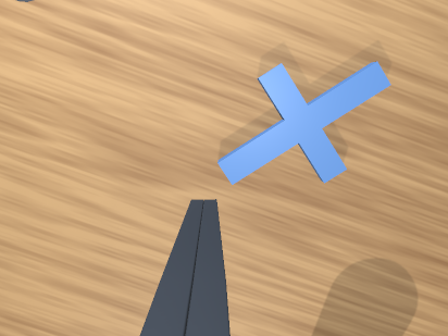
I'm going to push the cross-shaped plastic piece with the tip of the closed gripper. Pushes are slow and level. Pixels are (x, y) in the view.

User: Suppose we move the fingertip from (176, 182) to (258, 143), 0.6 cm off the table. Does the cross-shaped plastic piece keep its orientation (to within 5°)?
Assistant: Yes
